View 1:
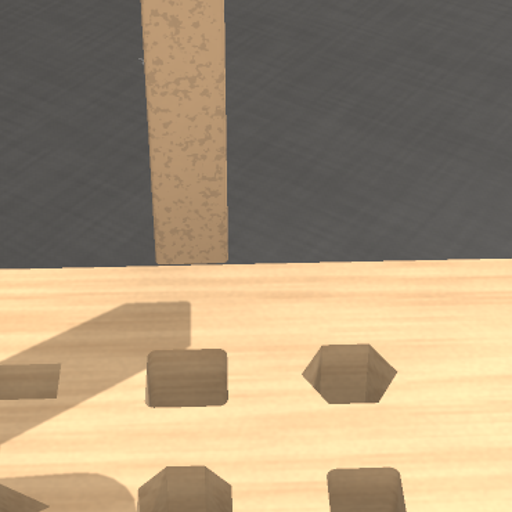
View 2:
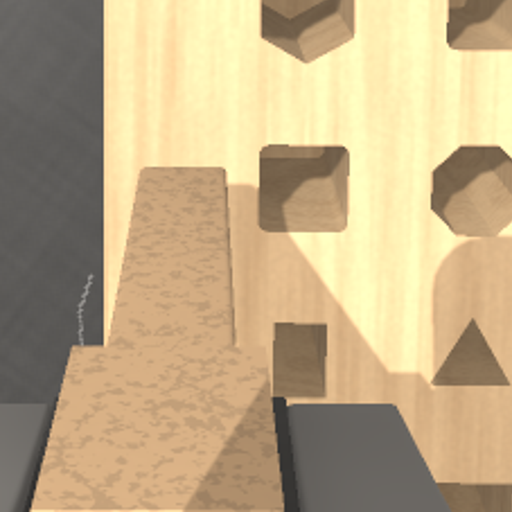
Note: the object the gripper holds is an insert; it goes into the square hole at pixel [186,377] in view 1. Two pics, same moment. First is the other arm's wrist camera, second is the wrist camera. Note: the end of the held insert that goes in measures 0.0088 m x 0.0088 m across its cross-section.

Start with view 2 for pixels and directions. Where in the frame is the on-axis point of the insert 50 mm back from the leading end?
(169, 441)

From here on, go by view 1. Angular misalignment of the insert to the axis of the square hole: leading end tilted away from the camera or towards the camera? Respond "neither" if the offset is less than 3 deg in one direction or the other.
neither

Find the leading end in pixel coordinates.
(191, 242)

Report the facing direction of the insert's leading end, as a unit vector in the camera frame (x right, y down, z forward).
[-0.01, 0.82, 0.58]

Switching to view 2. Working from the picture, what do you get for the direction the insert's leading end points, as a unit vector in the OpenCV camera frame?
[-0.01, -0.14, 0.99]

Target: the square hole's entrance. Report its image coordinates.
(303, 188)

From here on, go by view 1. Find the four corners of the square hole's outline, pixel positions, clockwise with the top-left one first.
(147, 350), (227, 348), (228, 405), (144, 408)

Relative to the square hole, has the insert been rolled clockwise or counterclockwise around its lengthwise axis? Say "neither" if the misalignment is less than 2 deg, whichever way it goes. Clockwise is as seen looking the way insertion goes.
neither

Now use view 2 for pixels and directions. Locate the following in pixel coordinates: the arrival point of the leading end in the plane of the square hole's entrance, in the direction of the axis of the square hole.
(185, 180)

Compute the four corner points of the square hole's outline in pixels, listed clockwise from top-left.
(259, 144), (349, 145), (347, 232), (257, 231)

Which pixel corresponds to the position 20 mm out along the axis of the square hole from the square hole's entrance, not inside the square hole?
(318, 248)

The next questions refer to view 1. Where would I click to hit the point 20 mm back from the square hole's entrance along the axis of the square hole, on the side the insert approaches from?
(181, 246)

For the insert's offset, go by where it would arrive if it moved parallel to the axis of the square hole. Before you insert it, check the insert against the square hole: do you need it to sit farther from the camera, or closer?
Closer

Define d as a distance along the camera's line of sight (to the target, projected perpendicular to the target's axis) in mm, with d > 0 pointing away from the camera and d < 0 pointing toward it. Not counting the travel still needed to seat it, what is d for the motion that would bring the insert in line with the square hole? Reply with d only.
-13

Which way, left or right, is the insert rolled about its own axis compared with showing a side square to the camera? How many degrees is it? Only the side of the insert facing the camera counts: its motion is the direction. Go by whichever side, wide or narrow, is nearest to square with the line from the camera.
Left, 1 deg

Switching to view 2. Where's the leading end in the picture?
(183, 208)

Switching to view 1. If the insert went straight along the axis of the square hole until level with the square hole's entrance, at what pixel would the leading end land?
(194, 306)

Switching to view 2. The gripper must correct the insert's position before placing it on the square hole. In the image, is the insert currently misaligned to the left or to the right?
To the left

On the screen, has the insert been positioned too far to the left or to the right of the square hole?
It has been positioned too far to the left.
